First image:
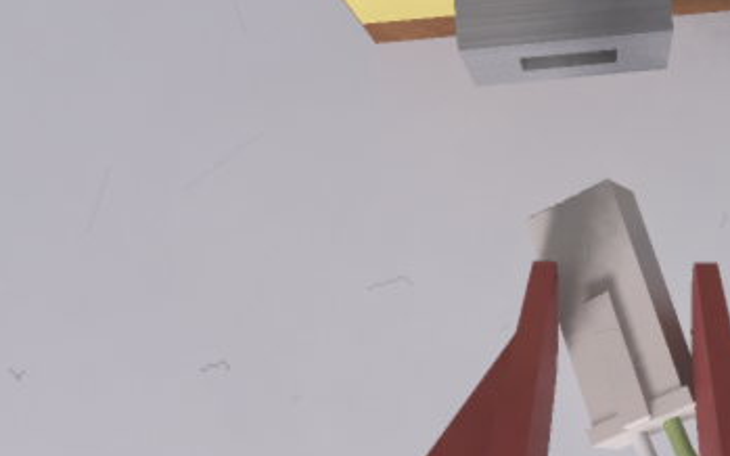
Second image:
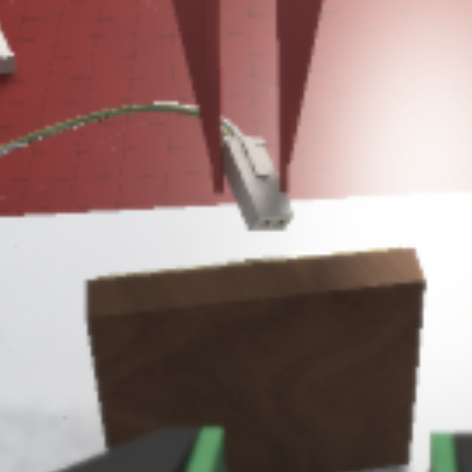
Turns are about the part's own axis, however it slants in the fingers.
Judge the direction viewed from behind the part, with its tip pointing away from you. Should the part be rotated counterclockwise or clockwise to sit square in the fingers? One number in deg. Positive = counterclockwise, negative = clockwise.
-26
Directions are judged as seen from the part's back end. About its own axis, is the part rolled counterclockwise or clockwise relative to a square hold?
counterclockwise
